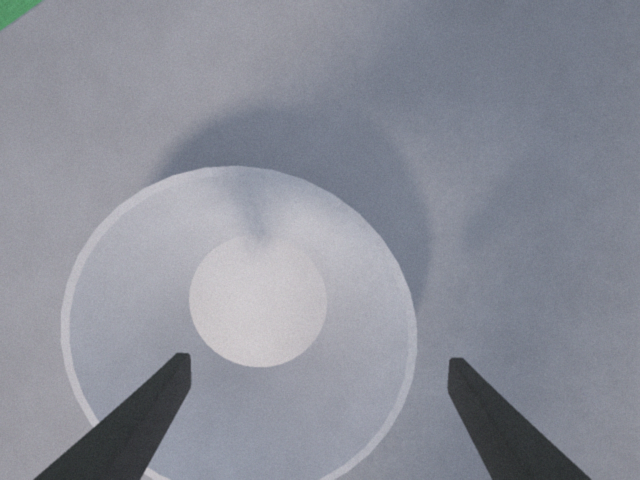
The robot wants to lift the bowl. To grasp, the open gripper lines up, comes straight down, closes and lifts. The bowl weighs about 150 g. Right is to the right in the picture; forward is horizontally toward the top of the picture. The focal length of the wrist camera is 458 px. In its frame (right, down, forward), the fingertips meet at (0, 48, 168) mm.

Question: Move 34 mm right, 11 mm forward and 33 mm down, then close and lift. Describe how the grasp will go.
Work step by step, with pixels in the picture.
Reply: Open fingertips: (289, 309) and (507, 313)
Their height above the table: 45 mm
Way in: clear.
The fingers overlap it by 15 mm from their tips.
Width at the pads: 14 mm
Once gripped, the pads press on it about 20° from head-on.
Weight: about 150 g
Center of mass: (251, 317), 67 mm horizontally from the middle of where it's gripped
That's more twist than the pads can resist.
Answer: It swings in the fingers, since they grip too far from its center of mass.

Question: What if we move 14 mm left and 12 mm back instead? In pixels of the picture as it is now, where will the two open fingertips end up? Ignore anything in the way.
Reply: (156, 399) and (409, 404)

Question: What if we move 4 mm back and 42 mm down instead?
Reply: (217, 334) and (423, 338)

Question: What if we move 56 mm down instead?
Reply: (223, 316) and (417, 319)

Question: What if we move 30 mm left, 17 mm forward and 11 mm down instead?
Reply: (118, 315) and (364, 319)
